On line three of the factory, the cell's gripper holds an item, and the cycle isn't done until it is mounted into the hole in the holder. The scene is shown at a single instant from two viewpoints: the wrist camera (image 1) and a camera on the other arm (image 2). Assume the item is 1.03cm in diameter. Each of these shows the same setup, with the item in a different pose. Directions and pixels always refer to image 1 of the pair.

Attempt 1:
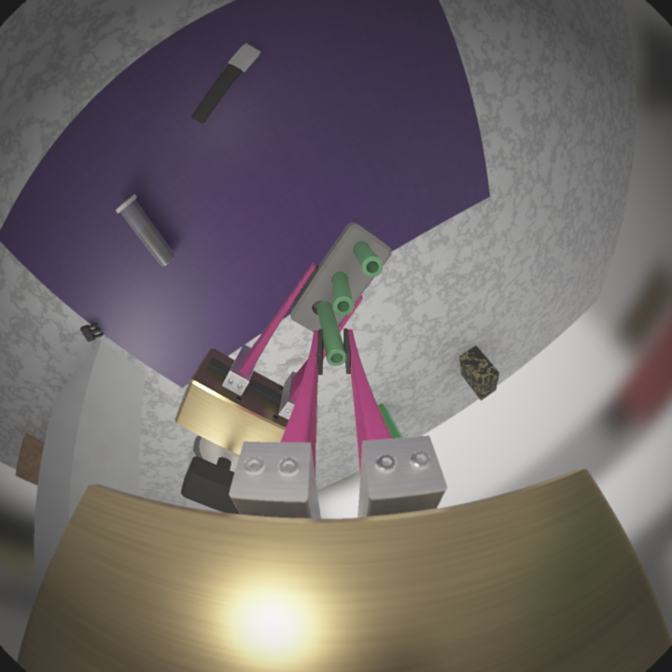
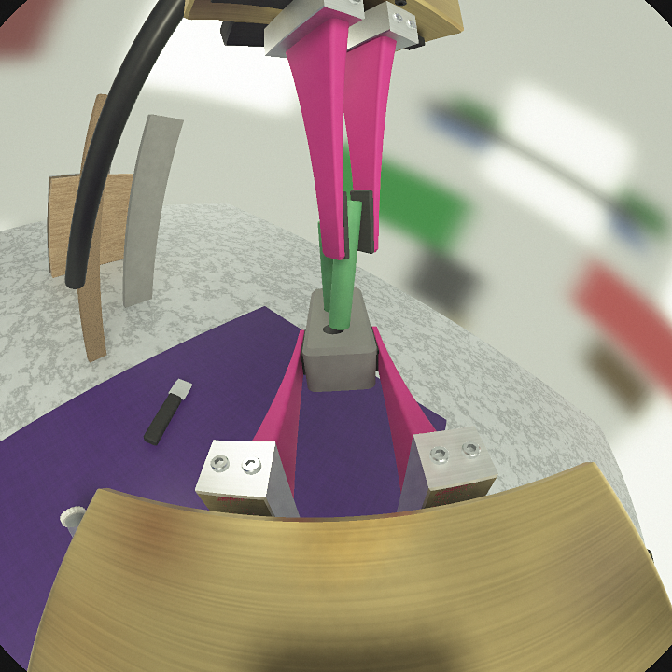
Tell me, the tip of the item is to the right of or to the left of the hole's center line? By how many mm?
3.4 mm right
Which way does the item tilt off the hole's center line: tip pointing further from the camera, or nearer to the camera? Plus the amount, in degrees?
2.9° nearer
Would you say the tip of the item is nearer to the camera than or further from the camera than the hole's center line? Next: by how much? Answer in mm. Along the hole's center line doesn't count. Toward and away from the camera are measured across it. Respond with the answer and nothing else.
0.4 mm nearer
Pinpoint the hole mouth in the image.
(319, 308)

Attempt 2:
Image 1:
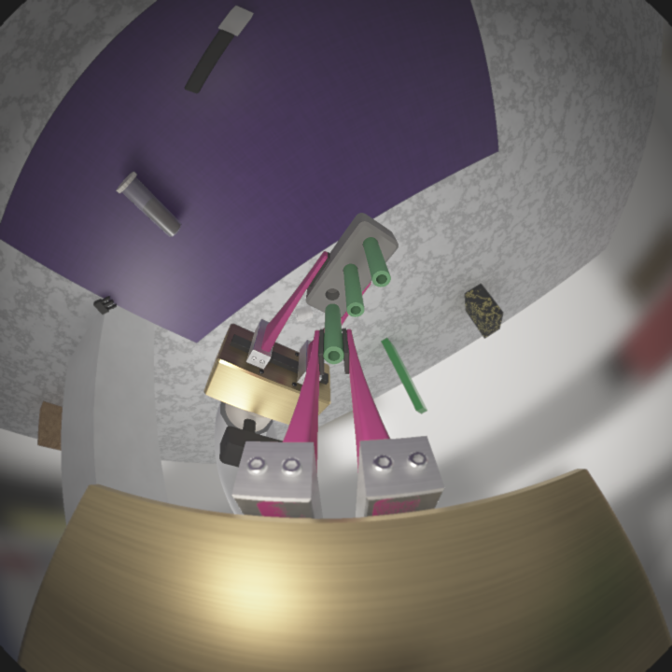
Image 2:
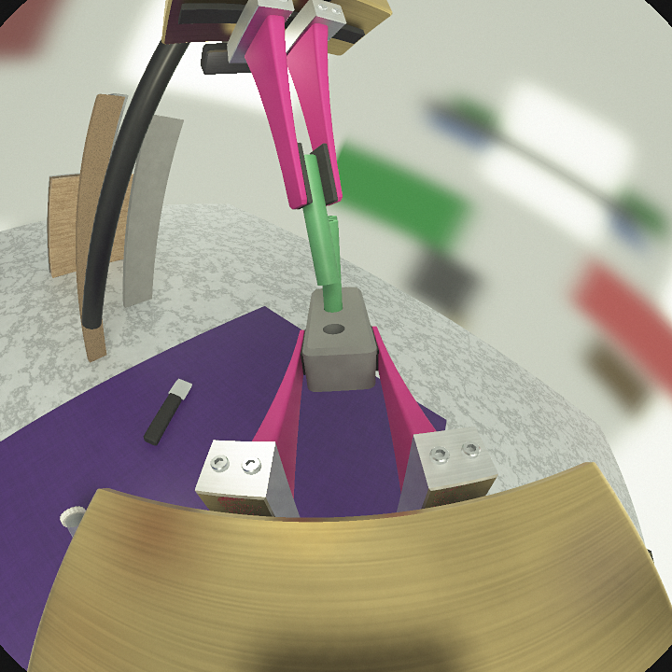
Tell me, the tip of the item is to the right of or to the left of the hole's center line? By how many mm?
0.1 mm left
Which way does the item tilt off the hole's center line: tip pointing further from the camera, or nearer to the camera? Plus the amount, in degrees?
13.7° further
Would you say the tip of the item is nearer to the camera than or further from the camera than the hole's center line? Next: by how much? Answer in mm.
1.7 mm nearer
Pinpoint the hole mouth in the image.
(332, 294)

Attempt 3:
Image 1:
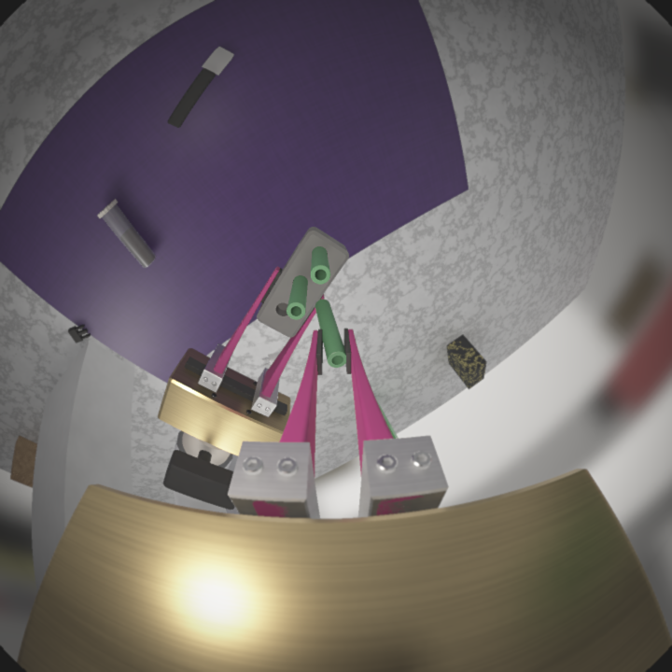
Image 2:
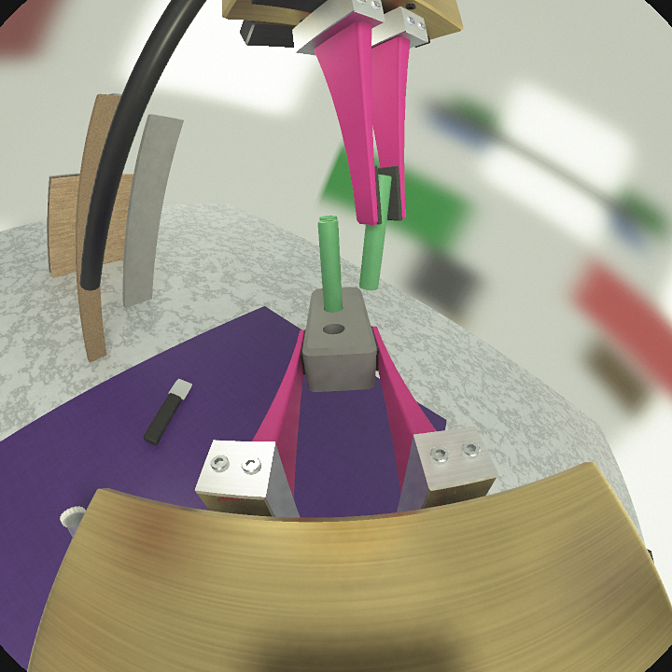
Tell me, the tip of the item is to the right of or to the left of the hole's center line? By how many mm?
27.2 mm right
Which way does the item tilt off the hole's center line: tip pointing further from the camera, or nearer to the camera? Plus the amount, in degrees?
3.5° nearer
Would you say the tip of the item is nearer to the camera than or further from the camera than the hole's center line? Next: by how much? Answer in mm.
11.2 mm nearer
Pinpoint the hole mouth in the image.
(283, 309)
